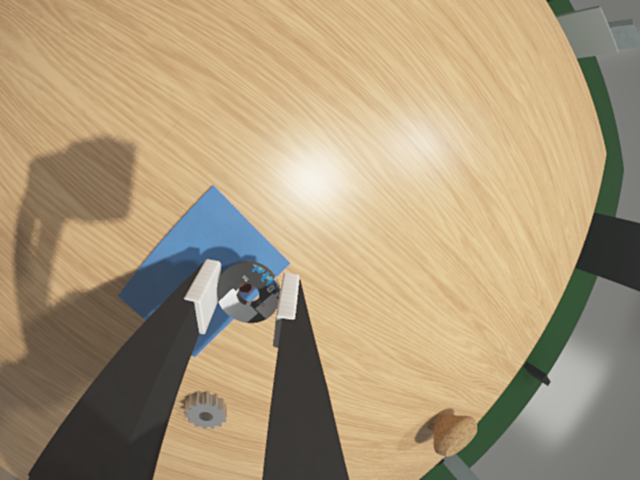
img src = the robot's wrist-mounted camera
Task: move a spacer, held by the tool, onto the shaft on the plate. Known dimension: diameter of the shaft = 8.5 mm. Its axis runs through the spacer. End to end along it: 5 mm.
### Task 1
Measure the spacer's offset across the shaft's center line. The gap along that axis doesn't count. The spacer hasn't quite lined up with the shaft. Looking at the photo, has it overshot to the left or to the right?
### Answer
It has overshot to the right.

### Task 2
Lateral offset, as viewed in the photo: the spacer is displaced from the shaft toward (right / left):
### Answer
Right

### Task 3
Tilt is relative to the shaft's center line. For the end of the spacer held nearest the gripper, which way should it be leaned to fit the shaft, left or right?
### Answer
right

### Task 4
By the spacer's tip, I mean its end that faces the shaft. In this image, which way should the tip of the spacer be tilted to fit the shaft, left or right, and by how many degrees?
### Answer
Left, 14.5 degrees
